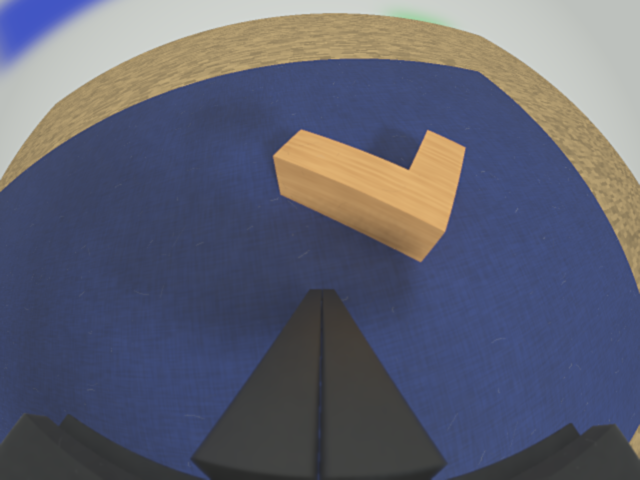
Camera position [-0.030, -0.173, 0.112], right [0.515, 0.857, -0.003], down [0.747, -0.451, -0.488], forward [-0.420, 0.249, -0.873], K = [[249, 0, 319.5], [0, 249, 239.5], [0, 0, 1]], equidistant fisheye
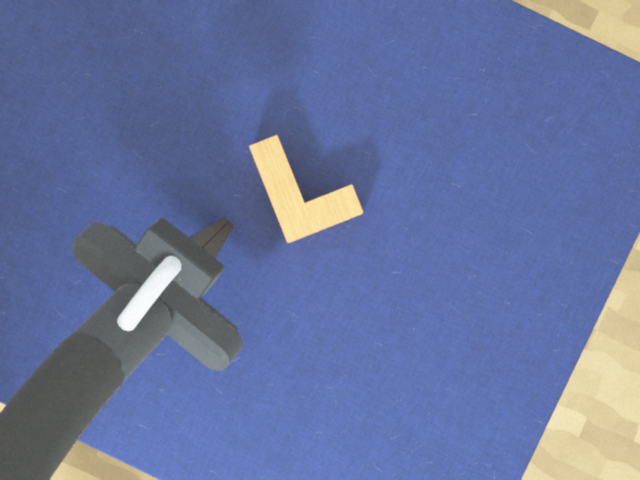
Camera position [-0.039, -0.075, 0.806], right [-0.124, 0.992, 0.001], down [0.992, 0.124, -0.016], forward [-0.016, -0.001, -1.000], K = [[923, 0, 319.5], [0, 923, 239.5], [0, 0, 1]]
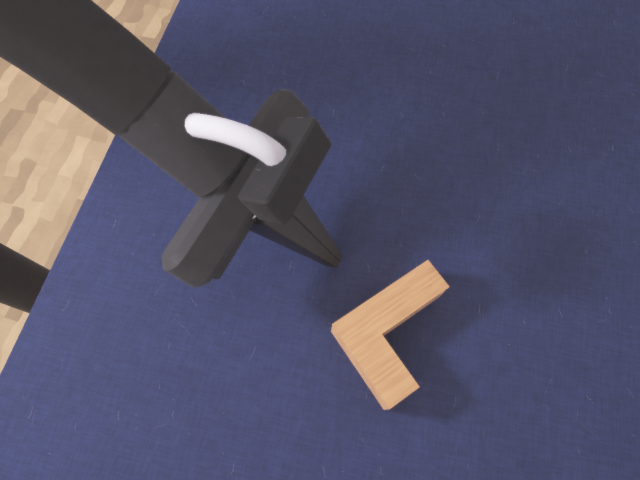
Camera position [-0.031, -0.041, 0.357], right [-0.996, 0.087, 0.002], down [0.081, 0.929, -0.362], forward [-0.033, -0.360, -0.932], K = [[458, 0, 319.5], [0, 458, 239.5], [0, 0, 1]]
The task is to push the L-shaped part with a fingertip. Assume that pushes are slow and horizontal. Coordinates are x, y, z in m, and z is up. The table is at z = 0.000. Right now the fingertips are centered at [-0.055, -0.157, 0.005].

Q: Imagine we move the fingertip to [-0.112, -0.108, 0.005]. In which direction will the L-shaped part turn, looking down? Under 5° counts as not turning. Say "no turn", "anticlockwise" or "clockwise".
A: clockwise
